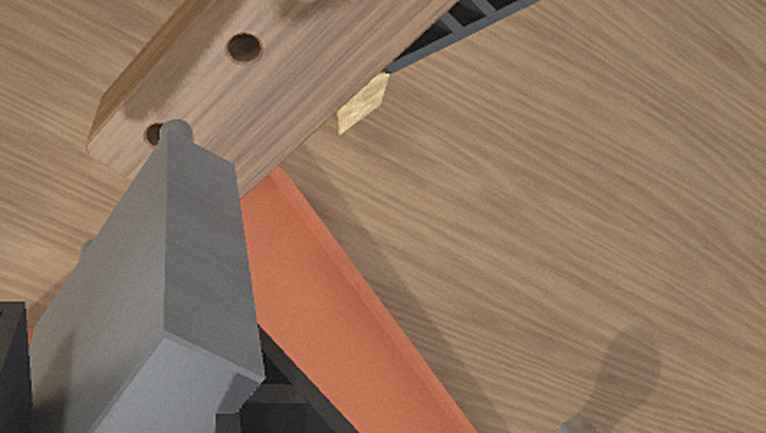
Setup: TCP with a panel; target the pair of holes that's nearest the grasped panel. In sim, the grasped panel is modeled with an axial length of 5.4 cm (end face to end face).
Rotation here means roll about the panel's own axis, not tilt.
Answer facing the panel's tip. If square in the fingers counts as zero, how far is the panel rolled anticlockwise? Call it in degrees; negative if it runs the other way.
31
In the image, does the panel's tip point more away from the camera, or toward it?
away
